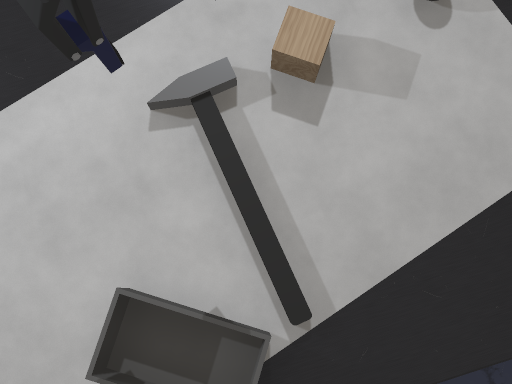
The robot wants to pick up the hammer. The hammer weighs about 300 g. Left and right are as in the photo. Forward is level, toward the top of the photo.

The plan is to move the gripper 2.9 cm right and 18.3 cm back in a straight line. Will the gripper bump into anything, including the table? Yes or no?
No
